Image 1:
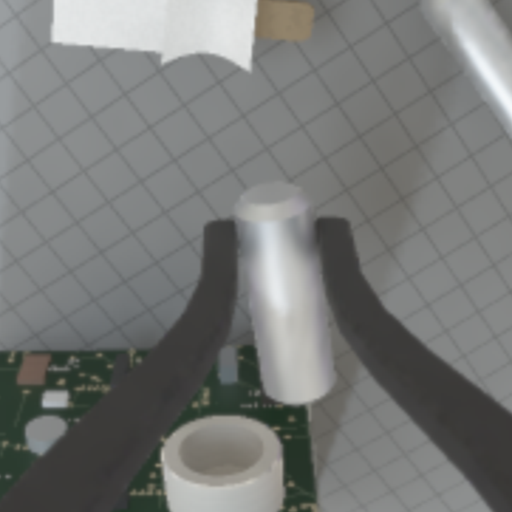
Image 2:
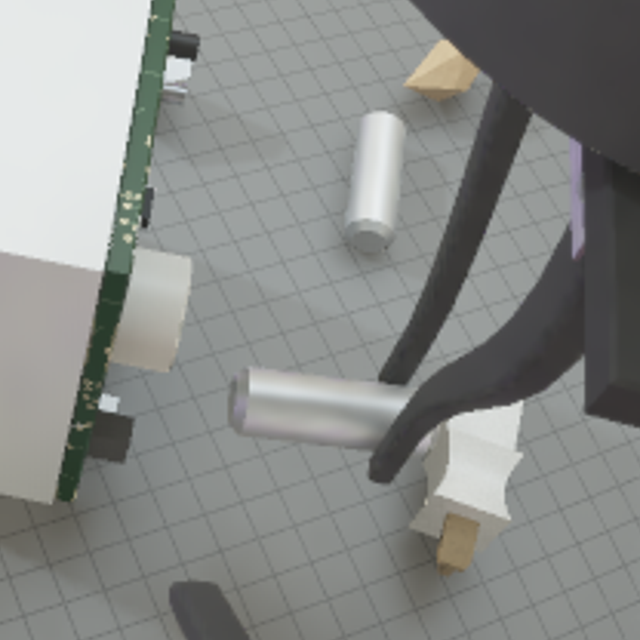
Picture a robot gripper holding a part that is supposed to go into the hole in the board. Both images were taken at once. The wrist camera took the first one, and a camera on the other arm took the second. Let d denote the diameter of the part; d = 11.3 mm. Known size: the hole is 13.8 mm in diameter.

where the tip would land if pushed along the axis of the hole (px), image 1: [302, 441]

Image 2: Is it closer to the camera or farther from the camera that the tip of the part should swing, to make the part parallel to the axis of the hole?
farther

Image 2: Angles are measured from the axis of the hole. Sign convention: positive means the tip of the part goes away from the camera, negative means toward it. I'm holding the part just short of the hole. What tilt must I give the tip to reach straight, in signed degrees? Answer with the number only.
2

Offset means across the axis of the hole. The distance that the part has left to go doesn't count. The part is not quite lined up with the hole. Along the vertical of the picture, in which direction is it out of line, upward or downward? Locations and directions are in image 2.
Downward
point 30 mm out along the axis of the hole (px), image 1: [206, 290]
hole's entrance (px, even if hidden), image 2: [180, 315]
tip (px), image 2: [231, 399]

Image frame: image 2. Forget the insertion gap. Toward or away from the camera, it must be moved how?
Away from the camera

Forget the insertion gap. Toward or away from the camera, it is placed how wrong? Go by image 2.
Too much toward the camera
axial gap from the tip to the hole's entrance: 10 mm
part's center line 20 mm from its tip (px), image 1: [284, 282]
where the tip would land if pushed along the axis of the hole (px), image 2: [169, 386]
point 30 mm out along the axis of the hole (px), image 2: [354, 352]
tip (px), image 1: [300, 390]
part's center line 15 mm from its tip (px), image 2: [320, 410]

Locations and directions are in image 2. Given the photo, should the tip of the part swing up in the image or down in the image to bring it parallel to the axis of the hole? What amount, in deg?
5° up

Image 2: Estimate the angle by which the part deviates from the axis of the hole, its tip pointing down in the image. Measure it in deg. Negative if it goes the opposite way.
5
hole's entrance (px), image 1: [221, 449]

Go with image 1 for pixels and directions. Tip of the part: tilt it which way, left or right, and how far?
5° to the left
